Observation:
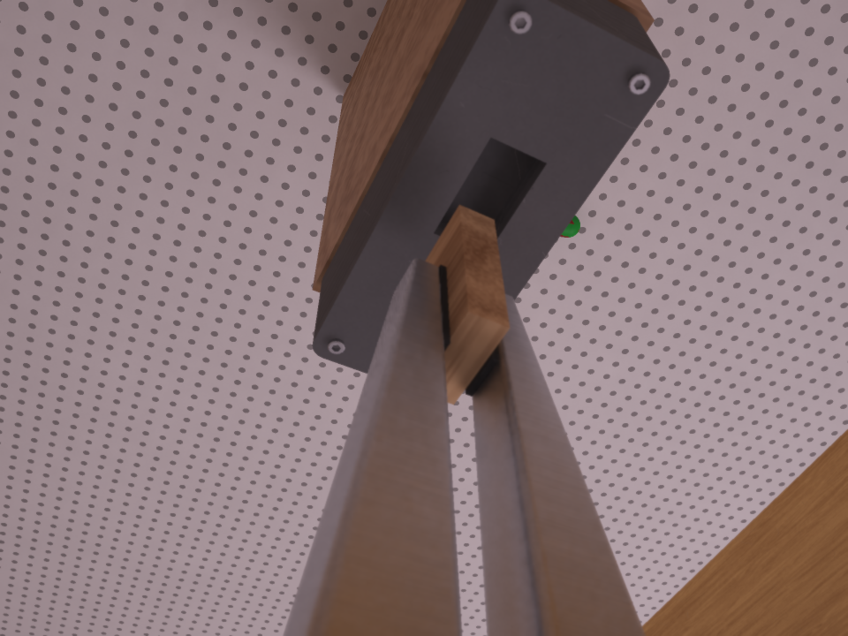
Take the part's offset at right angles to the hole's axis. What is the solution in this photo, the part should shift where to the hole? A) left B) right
B
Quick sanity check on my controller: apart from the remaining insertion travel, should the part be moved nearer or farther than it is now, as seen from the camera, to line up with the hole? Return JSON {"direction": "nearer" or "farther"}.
{"direction": "nearer"}
